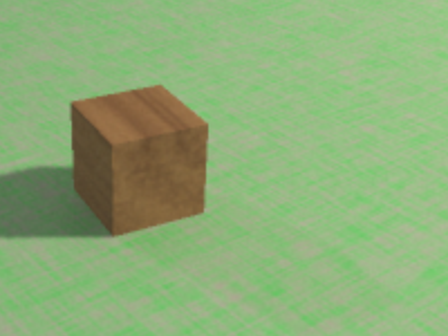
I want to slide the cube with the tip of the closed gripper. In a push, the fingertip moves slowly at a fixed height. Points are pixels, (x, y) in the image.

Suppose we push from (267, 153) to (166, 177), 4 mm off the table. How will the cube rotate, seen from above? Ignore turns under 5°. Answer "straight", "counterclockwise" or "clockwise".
straight
